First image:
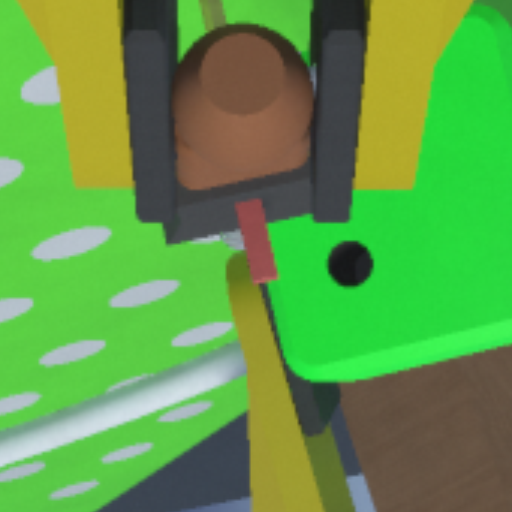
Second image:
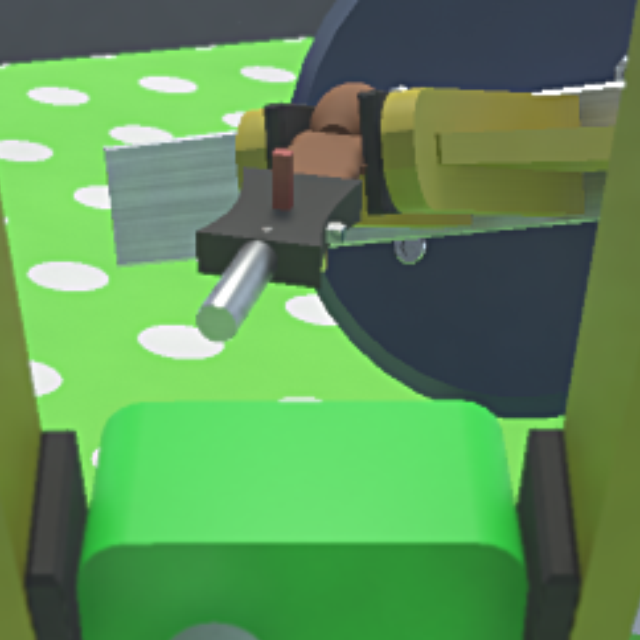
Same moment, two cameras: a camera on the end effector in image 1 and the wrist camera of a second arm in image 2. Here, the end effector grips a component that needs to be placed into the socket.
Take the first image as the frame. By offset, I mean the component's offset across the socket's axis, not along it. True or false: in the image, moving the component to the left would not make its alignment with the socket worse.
False
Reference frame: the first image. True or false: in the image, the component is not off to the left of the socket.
False
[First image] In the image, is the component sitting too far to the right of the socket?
No
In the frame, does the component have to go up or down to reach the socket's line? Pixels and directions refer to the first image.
It has to go down in the frame.
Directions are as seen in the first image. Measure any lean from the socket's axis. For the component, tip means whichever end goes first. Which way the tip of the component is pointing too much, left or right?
It points too much to the left.
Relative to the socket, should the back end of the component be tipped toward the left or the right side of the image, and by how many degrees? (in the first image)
Toward the left side, 15 degrees
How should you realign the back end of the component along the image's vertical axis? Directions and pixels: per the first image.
Tilt it down
